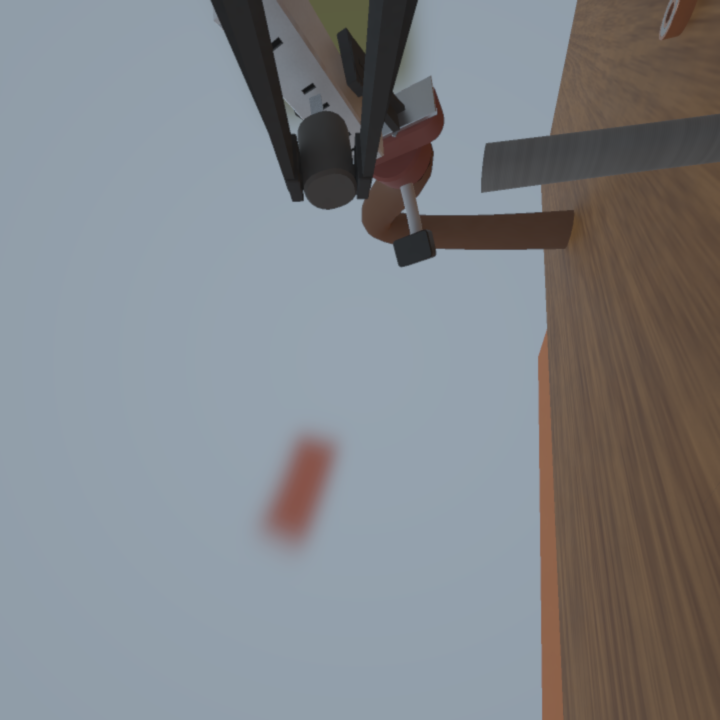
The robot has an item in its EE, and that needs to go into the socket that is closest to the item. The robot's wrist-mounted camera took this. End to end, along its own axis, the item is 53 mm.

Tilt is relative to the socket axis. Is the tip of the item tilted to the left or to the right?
The tip is tilted to the left.
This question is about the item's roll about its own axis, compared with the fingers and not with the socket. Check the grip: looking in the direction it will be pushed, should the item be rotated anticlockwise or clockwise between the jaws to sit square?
It should be rotated clockwise between the jaws.
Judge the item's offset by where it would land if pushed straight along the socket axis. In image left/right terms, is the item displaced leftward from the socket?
No
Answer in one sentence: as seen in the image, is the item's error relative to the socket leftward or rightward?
Its error is rightward.
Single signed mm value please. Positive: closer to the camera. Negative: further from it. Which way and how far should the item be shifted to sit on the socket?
-1.0
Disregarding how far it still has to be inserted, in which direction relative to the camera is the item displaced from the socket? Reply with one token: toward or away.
toward
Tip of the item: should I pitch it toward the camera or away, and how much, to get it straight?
Toward, 11°
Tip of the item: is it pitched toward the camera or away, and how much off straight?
Away, 11°
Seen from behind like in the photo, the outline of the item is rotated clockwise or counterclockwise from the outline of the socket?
clockwise
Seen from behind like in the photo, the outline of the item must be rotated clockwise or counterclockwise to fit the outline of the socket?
counterclockwise
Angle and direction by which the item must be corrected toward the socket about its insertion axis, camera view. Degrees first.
15° counterclockwise
